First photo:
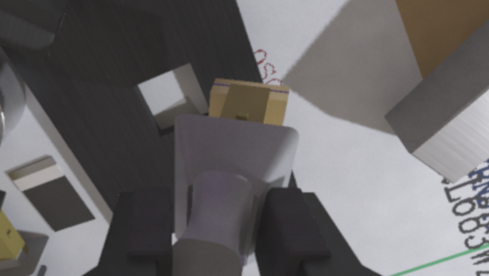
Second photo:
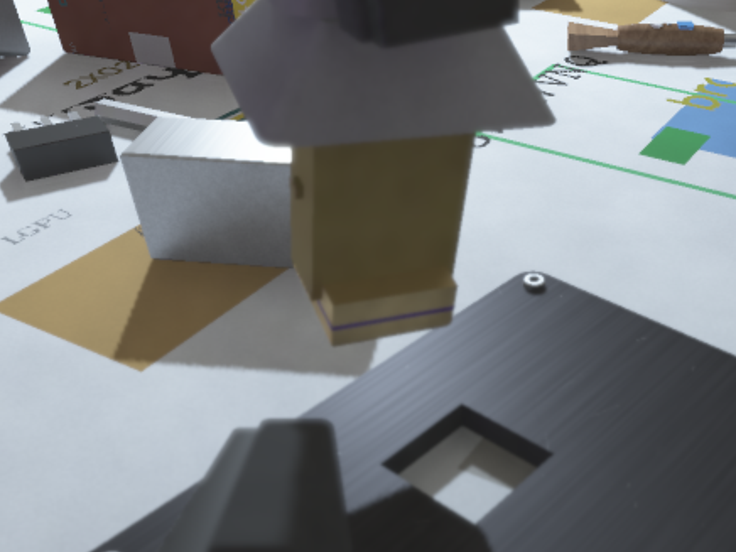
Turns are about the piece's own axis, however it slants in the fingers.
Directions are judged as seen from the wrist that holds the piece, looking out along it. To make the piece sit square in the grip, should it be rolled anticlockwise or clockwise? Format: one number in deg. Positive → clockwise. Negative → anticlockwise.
1
